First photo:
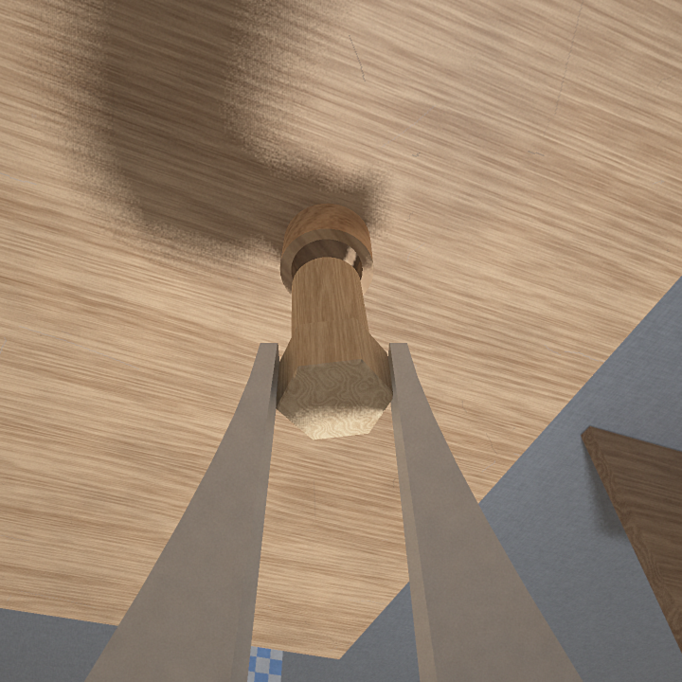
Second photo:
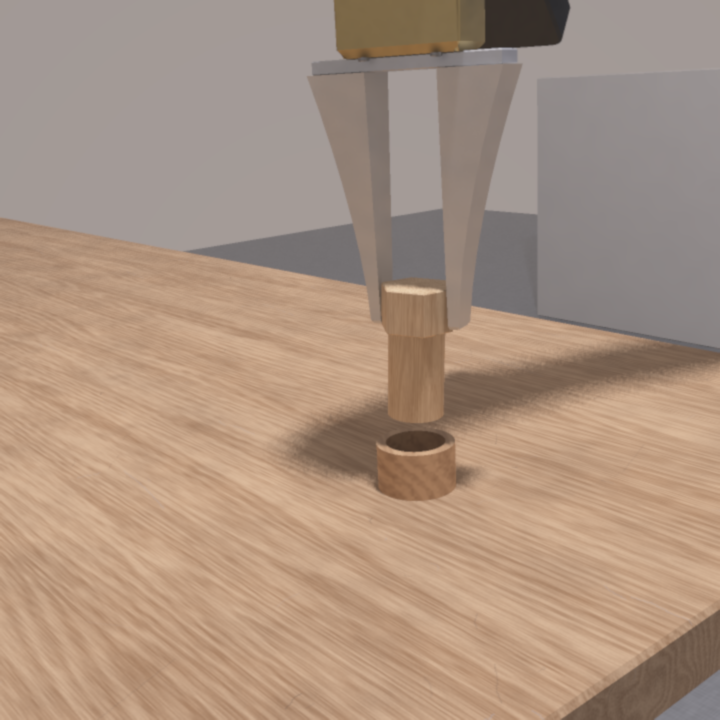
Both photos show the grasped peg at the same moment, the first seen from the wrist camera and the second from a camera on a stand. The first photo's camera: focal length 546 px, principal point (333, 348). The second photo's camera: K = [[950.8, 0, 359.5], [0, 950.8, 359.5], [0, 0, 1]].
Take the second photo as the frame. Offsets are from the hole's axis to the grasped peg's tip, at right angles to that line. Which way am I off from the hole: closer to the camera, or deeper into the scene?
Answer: Deeper into the scene.
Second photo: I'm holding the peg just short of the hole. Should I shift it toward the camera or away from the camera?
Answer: I should shift it toward the camera.
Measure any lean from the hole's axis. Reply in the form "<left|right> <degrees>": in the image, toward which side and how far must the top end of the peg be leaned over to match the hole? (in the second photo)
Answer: left 3
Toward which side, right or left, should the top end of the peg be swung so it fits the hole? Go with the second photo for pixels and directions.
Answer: left
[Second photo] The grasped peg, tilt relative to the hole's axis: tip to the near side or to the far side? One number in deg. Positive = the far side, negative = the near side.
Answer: 1
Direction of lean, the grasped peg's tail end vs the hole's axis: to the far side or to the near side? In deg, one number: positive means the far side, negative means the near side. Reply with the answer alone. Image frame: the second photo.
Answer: -1
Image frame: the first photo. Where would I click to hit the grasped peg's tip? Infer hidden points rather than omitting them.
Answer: (326, 287)
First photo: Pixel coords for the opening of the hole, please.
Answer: (326, 271)
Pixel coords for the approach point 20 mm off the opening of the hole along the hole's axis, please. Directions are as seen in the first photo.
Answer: (326, 299)
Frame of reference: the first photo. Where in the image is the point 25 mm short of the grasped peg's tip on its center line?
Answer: (329, 327)
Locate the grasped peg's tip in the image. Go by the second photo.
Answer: (415, 413)
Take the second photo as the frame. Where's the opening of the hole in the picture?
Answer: (415, 441)
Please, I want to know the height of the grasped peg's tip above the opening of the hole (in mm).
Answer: 13.7
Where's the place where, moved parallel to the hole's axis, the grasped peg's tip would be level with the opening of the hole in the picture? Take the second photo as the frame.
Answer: (416, 440)
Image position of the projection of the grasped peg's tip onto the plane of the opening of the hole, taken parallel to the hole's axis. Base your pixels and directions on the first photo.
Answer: (326, 268)
